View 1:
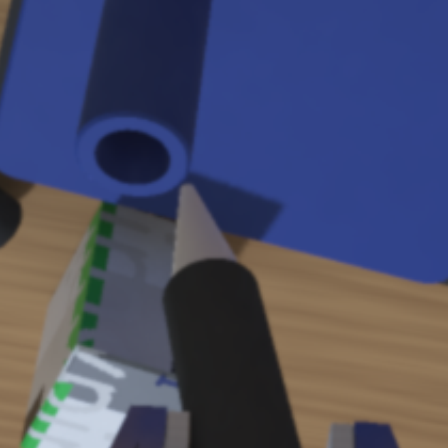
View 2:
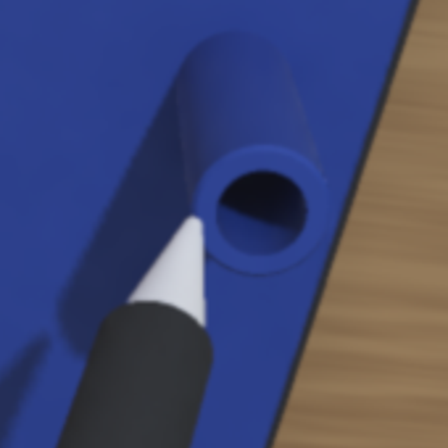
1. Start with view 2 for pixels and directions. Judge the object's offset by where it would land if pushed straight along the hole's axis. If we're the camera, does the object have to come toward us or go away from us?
away from us

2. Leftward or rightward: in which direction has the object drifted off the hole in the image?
Leftward

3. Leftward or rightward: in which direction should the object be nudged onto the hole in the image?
Rightward

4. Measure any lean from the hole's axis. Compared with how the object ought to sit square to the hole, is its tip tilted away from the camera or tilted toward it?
Toward it

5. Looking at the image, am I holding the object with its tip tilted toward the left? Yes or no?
No

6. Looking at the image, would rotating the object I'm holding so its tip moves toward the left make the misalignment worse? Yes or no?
No

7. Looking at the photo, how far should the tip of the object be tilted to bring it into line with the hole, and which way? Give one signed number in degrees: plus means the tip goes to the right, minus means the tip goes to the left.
-14°
